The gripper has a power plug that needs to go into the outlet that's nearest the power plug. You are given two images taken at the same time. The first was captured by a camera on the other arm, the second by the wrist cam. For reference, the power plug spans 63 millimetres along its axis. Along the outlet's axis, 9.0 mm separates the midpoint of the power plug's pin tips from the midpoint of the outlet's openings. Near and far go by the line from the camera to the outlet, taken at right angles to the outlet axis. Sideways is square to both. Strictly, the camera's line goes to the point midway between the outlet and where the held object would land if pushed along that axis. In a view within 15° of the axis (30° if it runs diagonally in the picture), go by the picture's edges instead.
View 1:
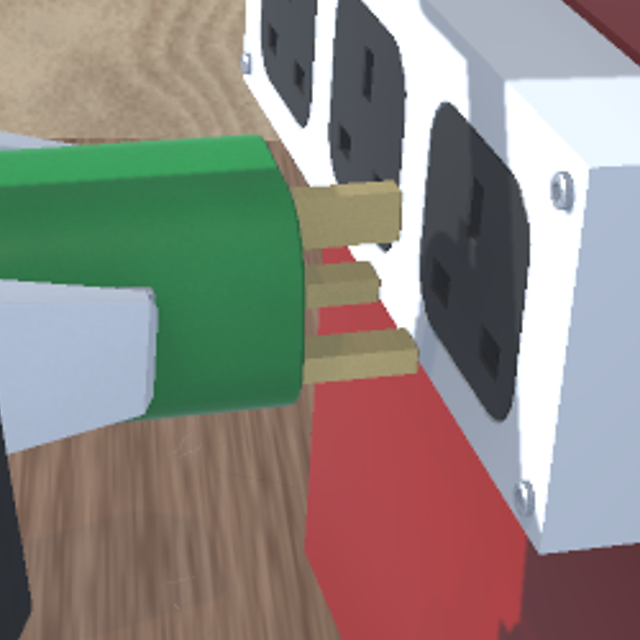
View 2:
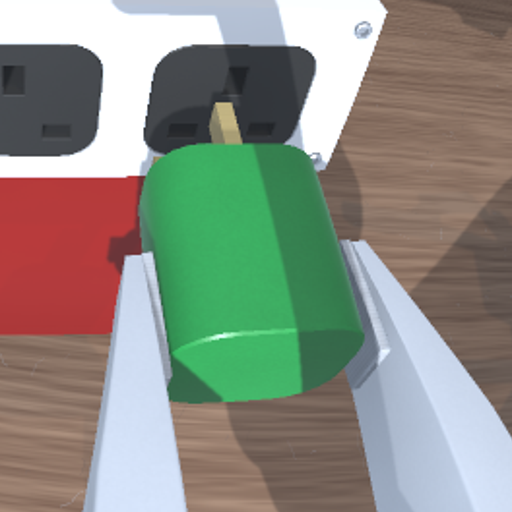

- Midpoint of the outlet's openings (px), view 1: [469, 258]
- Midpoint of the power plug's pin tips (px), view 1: [397, 257]
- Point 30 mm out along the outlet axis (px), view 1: [267, 272]
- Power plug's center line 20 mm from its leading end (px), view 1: [263, 268]
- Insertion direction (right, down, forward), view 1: [0.96, -0.06, 0.28]
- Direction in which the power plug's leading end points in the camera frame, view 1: [0.97, -0.08, 0.23]
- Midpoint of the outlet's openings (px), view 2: [229, 104]
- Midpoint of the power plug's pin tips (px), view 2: [213, 134]
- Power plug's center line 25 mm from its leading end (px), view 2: [230, 215]
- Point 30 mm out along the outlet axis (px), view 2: [259, 192]
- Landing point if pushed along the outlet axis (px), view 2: [206, 110]
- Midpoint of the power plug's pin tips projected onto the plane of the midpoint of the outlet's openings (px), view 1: [454, 253]
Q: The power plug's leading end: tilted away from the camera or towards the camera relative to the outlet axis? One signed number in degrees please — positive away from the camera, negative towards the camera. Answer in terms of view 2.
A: -1
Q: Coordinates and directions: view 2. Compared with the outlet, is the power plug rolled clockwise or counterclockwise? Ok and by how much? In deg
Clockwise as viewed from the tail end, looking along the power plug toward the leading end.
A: 0°
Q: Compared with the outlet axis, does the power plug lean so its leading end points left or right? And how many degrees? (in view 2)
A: 3° right
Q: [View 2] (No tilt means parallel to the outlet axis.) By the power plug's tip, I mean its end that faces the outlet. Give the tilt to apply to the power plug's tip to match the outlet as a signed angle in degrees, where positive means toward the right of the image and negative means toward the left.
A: -3°
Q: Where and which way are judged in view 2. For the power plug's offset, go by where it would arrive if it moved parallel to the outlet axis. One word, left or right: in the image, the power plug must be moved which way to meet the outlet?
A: right
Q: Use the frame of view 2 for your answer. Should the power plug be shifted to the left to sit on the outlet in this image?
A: No
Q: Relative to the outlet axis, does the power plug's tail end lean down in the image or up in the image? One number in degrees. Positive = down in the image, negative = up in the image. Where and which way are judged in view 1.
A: 1
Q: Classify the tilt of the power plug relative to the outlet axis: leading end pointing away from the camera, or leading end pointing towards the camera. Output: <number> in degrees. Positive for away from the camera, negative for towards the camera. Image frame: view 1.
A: -3
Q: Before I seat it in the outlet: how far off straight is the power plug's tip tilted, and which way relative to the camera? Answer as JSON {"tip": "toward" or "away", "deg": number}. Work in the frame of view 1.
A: {"tip": "toward", "deg": 3}
